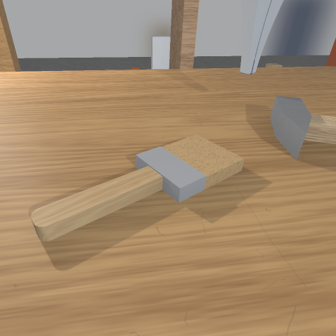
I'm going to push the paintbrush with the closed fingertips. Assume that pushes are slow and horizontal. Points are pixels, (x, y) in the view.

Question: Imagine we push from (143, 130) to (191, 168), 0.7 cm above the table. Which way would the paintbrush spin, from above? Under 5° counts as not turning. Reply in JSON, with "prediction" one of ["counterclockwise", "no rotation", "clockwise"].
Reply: {"prediction": "clockwise"}

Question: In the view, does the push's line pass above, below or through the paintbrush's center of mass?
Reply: Above it

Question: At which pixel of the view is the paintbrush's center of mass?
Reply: (163, 173)

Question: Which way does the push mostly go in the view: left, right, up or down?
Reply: right
